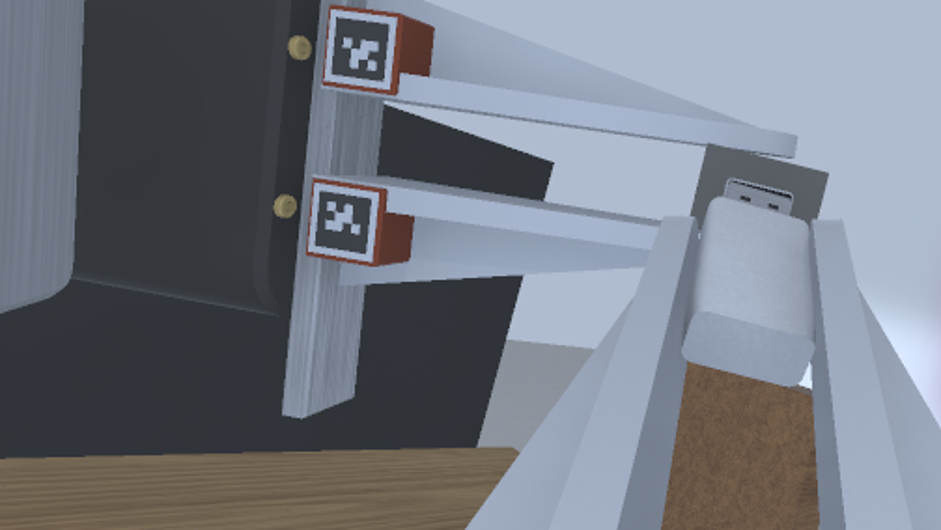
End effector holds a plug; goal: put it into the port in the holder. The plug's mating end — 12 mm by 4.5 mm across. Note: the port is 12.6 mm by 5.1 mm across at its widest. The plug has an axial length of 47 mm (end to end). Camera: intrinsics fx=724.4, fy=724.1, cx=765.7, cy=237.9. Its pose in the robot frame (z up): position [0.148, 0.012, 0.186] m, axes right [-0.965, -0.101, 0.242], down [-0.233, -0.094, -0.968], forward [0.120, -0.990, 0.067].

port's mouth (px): (757, 200)
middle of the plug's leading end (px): (756, 199)
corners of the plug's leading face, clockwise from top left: (729, 180), (790, 198), (782, 218), (723, 201)
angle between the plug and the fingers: 0 deg
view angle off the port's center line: 5 deg
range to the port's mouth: 14.1 cm
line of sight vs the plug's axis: 26 deg
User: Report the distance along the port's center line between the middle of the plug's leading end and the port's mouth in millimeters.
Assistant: Can't tell exactly from nearly end-on: about 0 to 13 mm. A side view would help.
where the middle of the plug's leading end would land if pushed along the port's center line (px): (757, 199)
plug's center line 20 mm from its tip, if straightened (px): (745, 202)
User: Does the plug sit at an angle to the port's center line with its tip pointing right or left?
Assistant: left
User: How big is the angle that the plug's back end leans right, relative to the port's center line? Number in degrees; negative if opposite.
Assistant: +3
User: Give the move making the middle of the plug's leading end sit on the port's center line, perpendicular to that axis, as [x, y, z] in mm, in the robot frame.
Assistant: [0.0, 0.0, -0.1]
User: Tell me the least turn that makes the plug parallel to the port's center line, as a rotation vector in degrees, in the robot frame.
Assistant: [23, 0, -9]
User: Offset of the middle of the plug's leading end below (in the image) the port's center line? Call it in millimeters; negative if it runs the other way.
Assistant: -0.1
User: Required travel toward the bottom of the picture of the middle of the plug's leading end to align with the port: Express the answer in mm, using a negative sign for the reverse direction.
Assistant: +0.1
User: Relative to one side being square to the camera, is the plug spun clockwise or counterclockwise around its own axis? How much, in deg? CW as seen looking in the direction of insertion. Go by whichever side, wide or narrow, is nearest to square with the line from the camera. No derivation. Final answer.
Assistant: 14 deg clockwise
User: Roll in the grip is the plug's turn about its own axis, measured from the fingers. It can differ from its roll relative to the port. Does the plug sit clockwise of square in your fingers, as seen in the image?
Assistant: Yes
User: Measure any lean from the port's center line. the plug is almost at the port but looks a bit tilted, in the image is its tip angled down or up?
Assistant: its tip is angled up.
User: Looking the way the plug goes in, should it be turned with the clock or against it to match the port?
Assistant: Against it
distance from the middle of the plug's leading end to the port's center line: 0.1 mm
